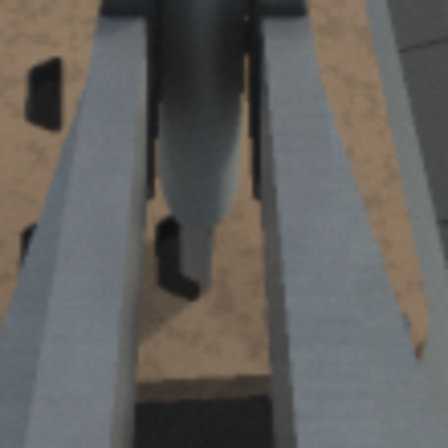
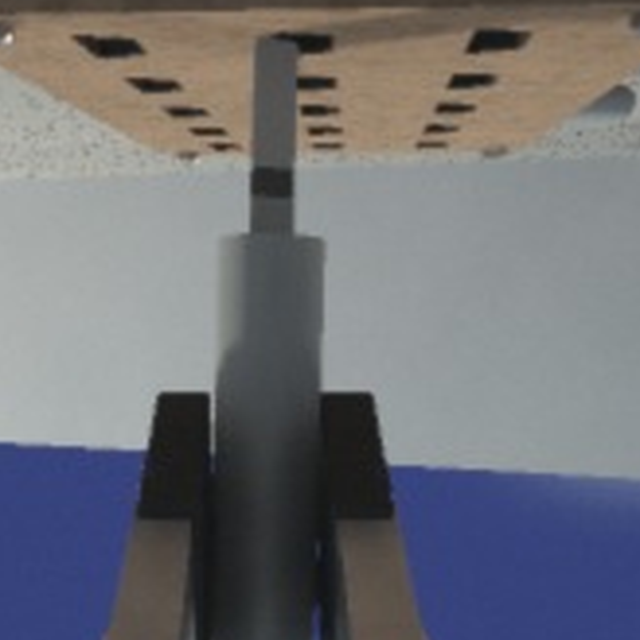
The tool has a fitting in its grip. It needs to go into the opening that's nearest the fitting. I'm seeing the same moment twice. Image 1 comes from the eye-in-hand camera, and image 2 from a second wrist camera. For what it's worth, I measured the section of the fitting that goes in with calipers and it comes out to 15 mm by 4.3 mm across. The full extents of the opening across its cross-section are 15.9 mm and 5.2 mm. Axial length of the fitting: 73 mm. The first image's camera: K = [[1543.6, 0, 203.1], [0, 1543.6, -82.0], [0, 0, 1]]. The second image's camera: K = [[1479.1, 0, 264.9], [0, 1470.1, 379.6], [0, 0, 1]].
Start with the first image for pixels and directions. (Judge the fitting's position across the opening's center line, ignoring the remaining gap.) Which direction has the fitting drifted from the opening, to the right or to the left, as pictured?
It has drifted to the right.
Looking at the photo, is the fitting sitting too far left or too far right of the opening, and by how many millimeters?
Too far right, 3 mm
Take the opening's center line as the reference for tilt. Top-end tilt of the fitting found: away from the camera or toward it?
The top end is tilted 2° toward the camera.
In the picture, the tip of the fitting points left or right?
left
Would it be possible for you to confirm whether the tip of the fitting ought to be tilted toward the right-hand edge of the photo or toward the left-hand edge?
It ought to be tilted toward the right-hand edge.
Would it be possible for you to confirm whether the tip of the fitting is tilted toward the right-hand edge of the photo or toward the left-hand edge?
It is tilted toward the left-hand edge.
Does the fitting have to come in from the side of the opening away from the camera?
Yes
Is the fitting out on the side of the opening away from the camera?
Yes
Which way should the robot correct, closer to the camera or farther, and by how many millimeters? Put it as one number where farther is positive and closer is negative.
-1 mm
